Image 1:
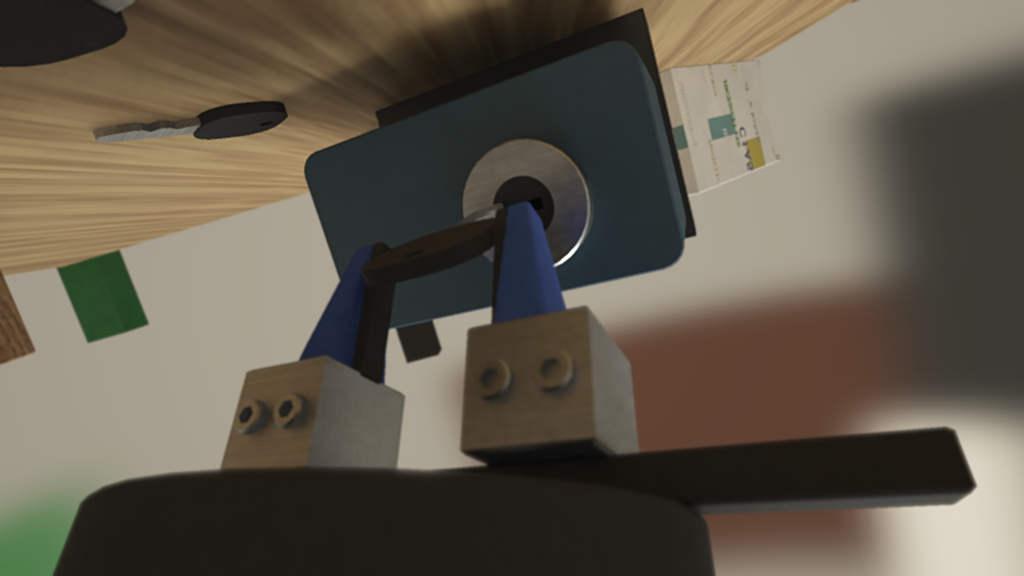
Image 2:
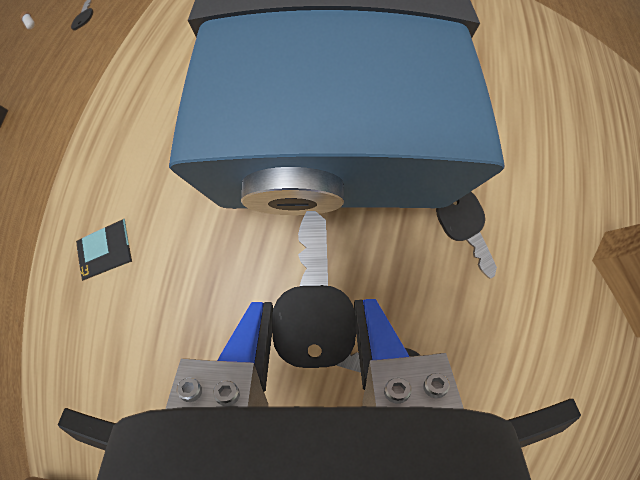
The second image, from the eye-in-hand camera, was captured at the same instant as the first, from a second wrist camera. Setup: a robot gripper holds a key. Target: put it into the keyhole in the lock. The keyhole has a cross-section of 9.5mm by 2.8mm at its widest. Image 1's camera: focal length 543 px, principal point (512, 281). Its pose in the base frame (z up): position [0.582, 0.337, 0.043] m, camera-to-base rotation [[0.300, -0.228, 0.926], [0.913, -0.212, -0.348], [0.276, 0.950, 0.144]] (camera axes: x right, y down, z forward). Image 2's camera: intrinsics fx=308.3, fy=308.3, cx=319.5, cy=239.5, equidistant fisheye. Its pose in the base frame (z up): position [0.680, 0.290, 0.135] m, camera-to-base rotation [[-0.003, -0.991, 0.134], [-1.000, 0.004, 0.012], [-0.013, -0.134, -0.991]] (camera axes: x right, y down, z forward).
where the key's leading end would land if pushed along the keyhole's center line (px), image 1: (499, 207)

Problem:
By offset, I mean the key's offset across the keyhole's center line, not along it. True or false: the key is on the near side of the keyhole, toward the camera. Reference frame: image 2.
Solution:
False
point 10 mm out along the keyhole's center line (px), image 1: (509, 213)
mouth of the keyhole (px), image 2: (292, 204)
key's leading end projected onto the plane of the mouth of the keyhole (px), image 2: (311, 205)
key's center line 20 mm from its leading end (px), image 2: (312, 278)
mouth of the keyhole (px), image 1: (523, 208)
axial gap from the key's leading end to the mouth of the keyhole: 2 mm
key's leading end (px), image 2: (311, 212)
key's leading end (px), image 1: (496, 208)
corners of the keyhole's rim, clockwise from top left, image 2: (276, 203), (308, 203), (308, 205), (277, 205)

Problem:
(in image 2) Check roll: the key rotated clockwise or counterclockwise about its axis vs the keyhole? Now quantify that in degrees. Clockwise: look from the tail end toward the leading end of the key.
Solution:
0 degrees
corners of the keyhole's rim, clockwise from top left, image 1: (502, 207), (540, 196), (544, 208), (505, 219)

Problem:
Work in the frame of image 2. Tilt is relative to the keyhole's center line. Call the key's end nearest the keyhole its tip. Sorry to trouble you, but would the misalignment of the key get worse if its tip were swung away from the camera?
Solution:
Yes

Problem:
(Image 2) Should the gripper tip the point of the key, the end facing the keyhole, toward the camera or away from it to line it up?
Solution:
Toward the camera

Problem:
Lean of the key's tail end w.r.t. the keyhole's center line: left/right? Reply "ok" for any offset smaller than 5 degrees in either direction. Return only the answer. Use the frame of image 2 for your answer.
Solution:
ok

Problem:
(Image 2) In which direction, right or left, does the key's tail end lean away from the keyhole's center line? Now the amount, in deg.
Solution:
1 degree right
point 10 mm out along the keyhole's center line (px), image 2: (292, 237)

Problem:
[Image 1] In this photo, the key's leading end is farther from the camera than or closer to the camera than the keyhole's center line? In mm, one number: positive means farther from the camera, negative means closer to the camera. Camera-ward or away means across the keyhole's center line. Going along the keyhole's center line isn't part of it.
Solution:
5

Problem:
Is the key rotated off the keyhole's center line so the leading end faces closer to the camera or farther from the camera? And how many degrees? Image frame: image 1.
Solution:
2 degrees closer
